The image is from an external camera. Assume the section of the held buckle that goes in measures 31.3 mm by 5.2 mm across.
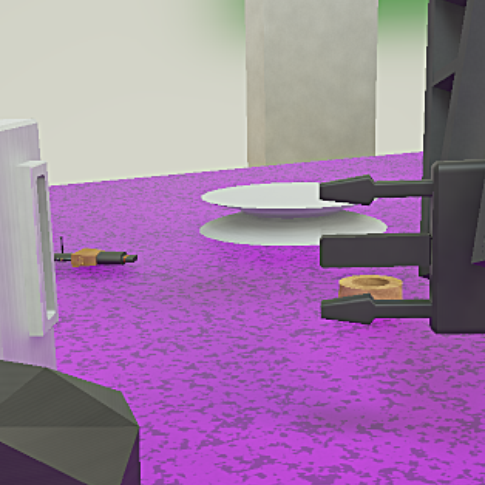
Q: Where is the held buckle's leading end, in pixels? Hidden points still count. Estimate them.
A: [320, 251]
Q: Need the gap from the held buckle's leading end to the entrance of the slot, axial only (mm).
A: 61.0
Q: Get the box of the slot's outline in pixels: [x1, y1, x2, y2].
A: [36, 173, 55, 320]
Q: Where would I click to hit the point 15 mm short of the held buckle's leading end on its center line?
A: [393, 249]
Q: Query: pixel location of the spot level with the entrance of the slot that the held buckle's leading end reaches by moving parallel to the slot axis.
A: [39, 252]
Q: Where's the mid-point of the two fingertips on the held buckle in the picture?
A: [465, 273]
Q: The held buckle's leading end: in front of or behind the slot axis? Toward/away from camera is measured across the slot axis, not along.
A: in front
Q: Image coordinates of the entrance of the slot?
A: [46, 247]
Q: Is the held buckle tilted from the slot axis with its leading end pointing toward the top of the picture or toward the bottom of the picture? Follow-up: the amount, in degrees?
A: 1° down
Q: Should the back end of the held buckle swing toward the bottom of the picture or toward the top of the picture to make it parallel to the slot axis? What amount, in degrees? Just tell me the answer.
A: 1° down
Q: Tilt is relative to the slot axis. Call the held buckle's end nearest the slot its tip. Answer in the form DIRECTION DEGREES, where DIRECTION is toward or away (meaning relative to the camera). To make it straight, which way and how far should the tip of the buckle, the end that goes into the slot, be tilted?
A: toward 2
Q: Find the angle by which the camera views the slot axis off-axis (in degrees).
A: 73
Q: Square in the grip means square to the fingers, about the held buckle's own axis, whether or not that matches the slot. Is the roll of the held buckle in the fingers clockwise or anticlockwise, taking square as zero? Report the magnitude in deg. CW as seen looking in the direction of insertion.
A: 17° anticlockwise
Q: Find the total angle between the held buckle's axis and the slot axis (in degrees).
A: 2
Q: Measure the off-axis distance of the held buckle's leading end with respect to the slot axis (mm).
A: 4.7
